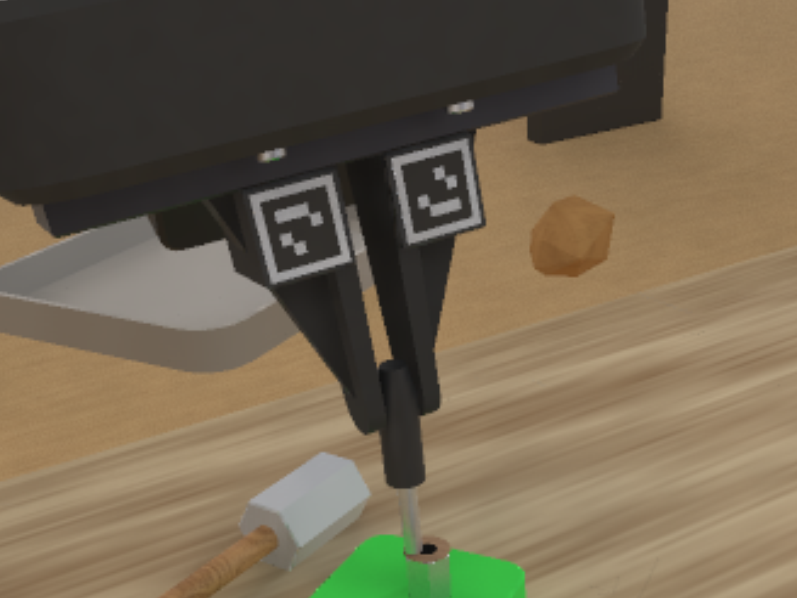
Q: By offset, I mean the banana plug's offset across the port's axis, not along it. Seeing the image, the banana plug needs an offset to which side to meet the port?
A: The right
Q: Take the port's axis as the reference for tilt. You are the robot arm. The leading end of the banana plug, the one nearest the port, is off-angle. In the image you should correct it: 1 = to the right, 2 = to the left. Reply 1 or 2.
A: 2
